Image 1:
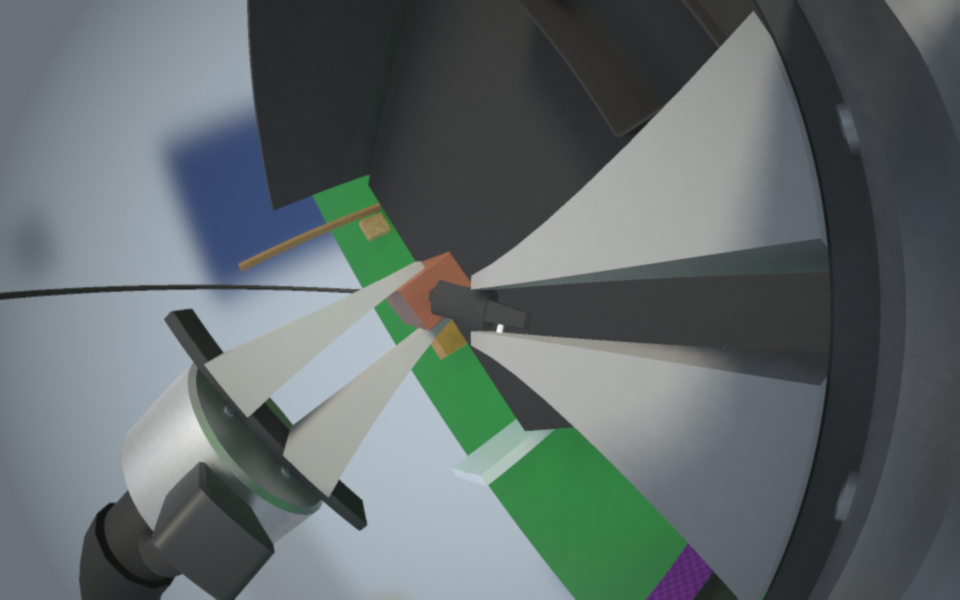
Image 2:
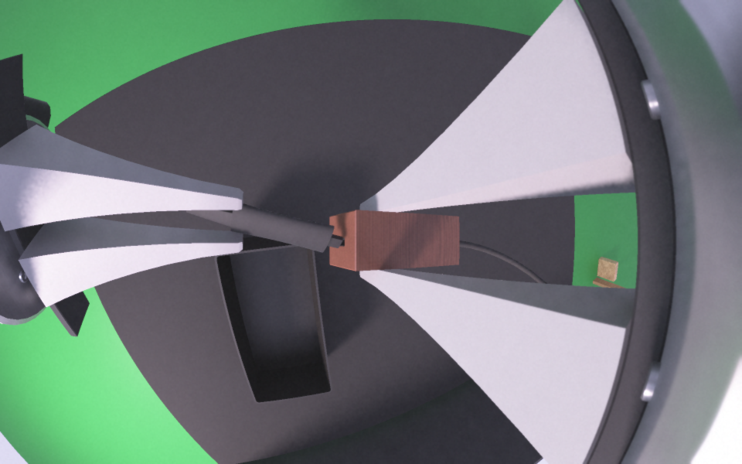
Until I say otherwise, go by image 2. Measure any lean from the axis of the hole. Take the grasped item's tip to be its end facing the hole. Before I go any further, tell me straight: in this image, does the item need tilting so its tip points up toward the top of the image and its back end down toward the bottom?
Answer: Yes
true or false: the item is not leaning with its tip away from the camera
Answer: true
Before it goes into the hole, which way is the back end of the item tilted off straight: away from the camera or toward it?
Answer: The back end is tilted 4° away from the camera.
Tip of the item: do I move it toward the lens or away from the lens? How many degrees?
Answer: Away from the lens, 4°
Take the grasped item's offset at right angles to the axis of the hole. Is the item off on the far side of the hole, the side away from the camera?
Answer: No
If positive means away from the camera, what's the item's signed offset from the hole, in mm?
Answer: -3.1 mm
